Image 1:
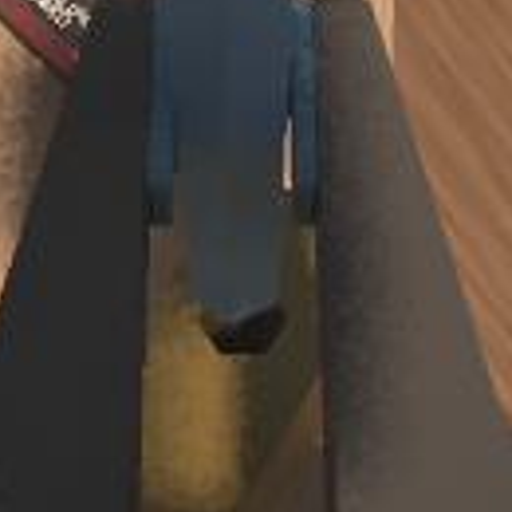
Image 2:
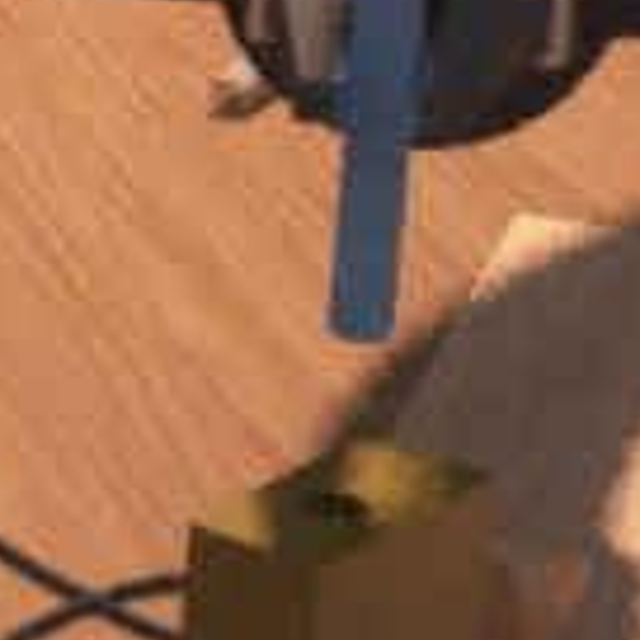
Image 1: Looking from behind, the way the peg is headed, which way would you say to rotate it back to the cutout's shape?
Clockwise.
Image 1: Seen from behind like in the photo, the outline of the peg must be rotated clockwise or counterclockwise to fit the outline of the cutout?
clockwise
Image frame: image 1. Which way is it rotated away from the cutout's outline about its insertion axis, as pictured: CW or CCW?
CCW
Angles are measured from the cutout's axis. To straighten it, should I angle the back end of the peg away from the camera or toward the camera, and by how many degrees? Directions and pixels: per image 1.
Toward the camera, 2 degrees
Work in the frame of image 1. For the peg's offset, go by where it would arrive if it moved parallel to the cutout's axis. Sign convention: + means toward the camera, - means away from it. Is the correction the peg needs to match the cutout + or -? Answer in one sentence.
The correction is -.
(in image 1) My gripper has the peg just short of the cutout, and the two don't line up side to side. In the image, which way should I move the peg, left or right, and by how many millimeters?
Right, 0.9 mm
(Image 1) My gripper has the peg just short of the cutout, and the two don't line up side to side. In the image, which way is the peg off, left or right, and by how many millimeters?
Left, 0.9 mm
